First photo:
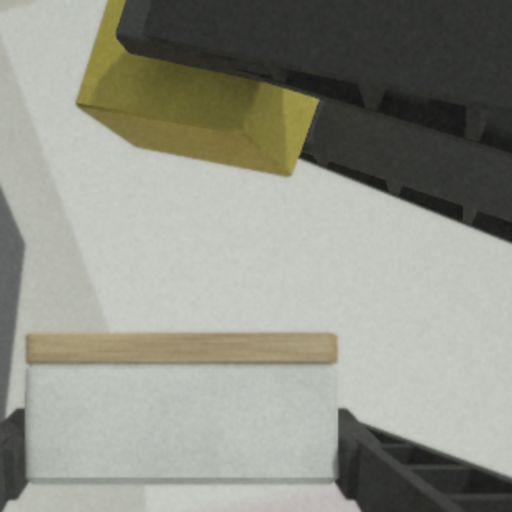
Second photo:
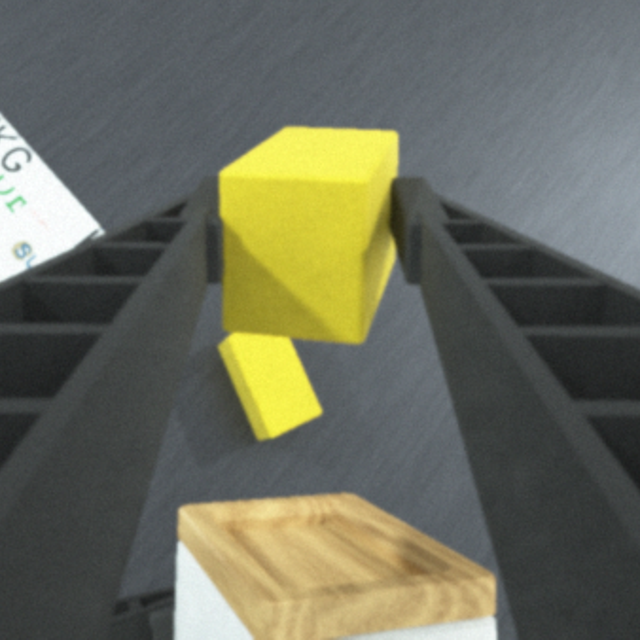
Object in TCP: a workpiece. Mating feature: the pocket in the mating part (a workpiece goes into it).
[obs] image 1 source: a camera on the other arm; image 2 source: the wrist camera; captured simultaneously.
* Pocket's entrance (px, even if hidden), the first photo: [181, 344]
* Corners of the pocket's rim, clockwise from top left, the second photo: [217, 510], [334, 501], [440, 567], [292, 584]
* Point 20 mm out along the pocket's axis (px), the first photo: [181, 233]
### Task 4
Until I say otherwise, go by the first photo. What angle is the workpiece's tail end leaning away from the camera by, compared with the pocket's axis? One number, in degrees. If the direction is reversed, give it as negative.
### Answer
-7.9
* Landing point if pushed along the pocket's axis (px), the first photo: [181, 344]
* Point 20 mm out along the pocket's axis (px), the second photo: [318, 400]
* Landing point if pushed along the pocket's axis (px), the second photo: [315, 536]
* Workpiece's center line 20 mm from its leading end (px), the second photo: [319, 168]
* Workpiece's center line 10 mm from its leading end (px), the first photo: [200, 86]
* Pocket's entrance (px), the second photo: [316, 536]
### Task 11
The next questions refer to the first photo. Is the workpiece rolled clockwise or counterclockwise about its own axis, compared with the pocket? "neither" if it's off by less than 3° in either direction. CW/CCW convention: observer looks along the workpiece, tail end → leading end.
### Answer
Clockwise
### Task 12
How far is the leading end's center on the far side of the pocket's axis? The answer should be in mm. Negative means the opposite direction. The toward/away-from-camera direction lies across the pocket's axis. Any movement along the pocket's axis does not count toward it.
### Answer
0
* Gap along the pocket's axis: 36 mm
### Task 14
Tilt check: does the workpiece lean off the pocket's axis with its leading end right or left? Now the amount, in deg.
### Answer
Left, 19.1°
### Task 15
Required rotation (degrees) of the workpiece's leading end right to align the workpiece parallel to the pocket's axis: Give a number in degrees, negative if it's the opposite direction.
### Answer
19.1
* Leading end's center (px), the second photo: [318, 292]
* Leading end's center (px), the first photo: [181, 141]
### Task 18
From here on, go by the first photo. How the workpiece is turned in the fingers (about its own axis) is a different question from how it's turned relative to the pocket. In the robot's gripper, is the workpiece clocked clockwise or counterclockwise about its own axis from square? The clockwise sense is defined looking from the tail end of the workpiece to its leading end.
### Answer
Clockwise
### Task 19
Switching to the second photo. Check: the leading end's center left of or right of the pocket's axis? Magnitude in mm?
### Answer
0 mm
